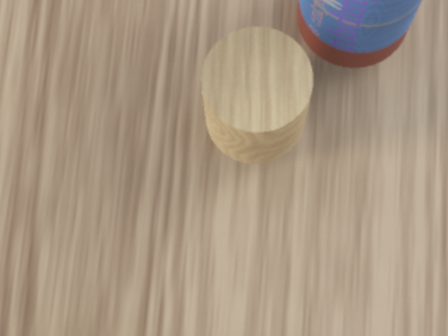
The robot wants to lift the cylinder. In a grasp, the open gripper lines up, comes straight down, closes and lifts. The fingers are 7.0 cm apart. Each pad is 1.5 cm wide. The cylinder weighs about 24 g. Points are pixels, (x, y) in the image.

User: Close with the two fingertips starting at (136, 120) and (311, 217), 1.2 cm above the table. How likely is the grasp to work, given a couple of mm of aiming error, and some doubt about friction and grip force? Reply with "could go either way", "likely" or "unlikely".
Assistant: unlikely
